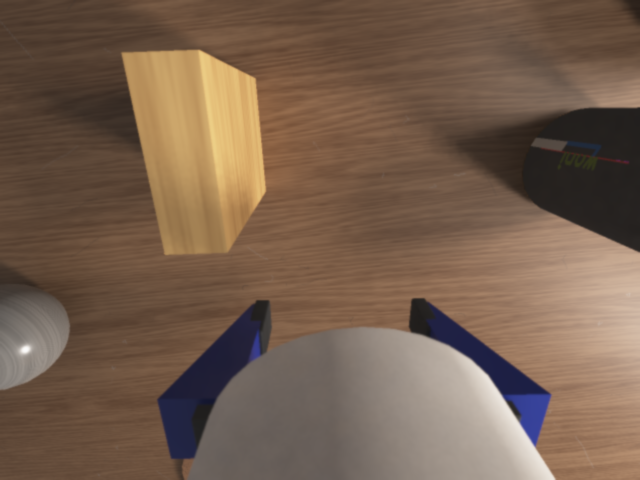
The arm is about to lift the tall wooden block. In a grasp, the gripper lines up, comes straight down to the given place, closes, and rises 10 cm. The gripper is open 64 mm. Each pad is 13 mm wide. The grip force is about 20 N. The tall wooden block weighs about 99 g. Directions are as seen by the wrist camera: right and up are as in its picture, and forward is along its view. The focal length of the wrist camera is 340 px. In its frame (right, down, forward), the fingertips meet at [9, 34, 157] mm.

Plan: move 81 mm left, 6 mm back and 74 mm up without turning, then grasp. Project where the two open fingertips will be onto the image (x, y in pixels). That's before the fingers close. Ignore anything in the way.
[87, 150] and [232, 149]

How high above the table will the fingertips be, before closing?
65 mm

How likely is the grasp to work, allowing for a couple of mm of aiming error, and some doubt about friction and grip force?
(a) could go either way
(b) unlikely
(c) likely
b

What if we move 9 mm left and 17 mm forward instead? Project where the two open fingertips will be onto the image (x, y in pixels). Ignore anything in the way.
[257, 307] and [382, 305]

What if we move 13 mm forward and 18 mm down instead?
[274, 345] and [403, 343]
